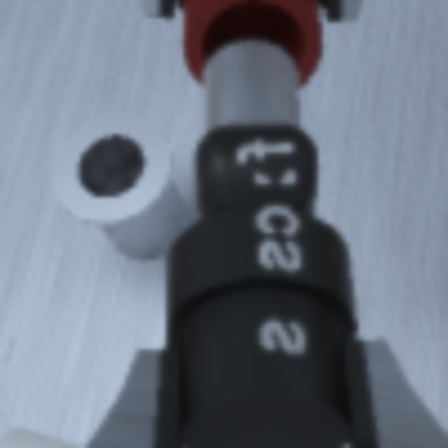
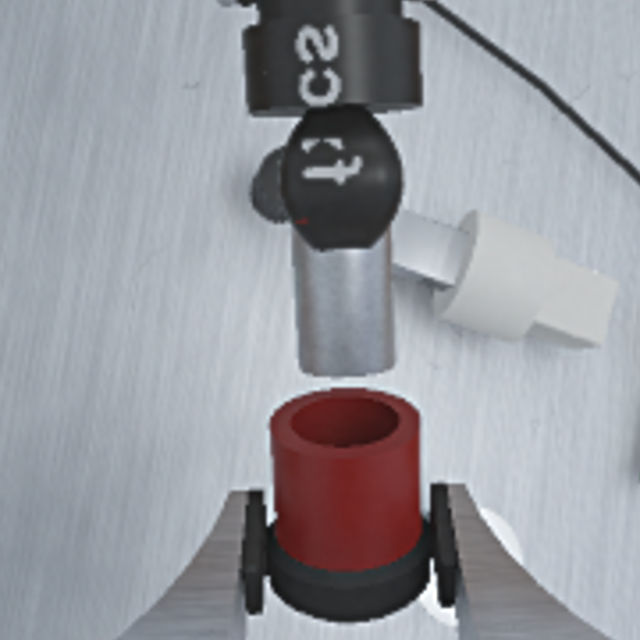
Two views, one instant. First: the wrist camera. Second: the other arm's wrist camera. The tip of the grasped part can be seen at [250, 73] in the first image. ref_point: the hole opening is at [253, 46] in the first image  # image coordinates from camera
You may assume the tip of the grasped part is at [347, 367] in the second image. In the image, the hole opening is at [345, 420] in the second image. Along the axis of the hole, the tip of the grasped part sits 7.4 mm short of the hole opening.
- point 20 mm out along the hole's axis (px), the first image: [256, 126]
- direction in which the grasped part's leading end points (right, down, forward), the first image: [-0.04, -0.73, 0.68]
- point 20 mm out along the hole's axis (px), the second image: [340, 272]
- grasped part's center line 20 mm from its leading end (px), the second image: [339, 207]
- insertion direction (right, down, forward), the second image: [0.02, 0.93, 0.37]
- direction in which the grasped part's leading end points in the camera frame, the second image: [0.05, 0.99, 0.15]
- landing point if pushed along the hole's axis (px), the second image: [349, 420]
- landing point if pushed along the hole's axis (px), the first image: [249, 45]
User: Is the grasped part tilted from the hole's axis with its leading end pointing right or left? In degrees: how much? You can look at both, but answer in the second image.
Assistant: right, 1°
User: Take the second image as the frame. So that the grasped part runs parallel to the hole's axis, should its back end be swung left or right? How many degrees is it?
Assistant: right, 1°
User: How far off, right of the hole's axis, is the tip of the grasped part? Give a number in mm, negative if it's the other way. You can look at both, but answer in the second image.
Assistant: 0.5
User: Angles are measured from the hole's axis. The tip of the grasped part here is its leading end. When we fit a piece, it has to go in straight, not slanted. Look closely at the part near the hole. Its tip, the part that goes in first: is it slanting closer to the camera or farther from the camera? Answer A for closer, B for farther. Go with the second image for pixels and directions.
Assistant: A
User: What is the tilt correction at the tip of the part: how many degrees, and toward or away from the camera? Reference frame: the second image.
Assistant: 13° away from the camera
